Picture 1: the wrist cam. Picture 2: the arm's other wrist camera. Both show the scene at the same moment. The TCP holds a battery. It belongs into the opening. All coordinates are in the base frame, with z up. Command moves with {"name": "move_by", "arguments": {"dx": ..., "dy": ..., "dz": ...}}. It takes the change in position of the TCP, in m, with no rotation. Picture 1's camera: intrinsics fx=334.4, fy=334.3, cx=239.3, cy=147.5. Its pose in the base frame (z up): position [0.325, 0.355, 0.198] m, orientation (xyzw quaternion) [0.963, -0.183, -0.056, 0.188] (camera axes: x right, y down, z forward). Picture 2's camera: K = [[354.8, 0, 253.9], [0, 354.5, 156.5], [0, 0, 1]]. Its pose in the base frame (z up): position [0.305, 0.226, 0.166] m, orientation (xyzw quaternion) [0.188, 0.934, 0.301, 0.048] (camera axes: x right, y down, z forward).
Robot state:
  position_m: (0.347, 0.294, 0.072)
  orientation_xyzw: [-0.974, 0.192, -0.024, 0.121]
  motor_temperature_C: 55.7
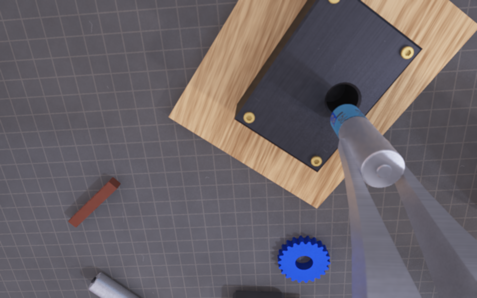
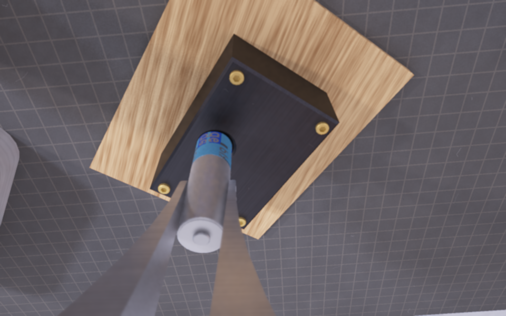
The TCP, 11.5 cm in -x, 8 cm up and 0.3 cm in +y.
{"name": "move_by", "arguments": {"dx": -0.115, "dy": 0.003, "dz": 0.080}}
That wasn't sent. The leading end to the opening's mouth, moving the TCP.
{"name": "move_by", "arguments": {"dx": 0.003, "dy": 0.006, "dz": -0.009}}
